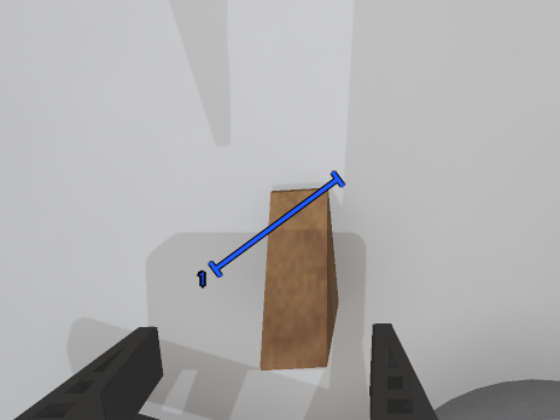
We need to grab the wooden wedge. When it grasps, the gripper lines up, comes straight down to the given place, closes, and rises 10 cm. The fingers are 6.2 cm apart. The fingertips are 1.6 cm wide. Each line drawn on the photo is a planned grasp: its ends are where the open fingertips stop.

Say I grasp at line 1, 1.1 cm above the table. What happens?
It slips out of the fingers as they lift.
